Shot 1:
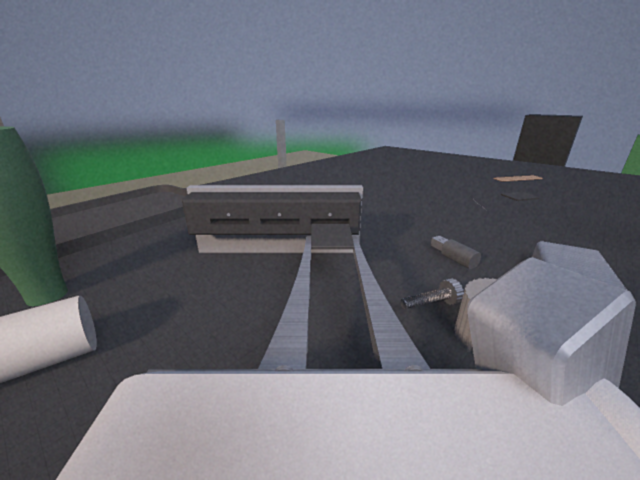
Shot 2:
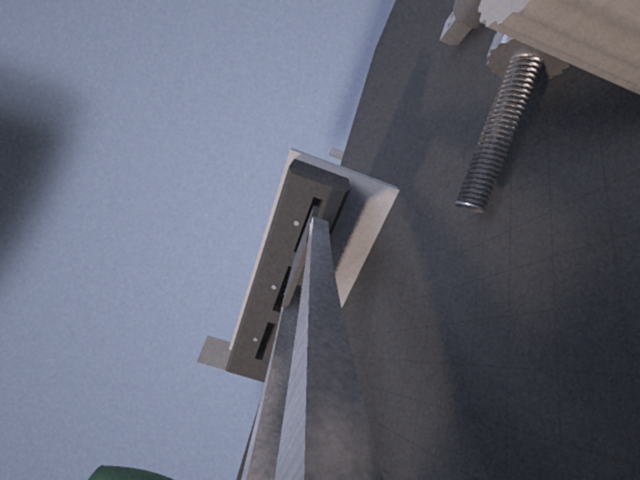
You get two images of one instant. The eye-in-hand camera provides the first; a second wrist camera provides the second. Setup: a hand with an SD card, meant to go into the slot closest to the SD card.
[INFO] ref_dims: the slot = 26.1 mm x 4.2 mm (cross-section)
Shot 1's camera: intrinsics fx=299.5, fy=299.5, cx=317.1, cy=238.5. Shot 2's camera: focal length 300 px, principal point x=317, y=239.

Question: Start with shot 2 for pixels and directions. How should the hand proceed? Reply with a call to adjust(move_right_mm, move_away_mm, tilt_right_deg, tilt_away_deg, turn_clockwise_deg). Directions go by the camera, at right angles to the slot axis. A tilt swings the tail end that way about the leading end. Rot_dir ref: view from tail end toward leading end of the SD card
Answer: adjust(0.0, 0.0, 0, 0, 0)
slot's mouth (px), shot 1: x=329, y=221
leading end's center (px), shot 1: x=330, y=225
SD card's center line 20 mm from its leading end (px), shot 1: x=331, y=238
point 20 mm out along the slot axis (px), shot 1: x=331, y=233
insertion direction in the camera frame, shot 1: [0.00, -0.43, 0.90]
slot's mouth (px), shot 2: x=307, y=227
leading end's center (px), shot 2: x=306, y=233
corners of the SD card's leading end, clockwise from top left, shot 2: x=313, y=205, x=319, y=207, x=299, y=259, x=294, y=258
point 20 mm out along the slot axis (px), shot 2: x=302, y=248
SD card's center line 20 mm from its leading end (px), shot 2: x=300, y=258
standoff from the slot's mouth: 7 mm
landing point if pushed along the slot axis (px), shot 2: x=307, y=226
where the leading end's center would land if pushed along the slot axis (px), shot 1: x=329, y=221
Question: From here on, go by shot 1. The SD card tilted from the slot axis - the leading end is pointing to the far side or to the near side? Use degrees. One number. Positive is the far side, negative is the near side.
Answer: 0
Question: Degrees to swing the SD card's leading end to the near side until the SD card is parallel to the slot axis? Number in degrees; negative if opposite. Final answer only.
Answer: 0
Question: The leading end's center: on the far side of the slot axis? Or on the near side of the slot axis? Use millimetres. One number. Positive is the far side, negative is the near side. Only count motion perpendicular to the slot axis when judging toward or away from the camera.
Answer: 0
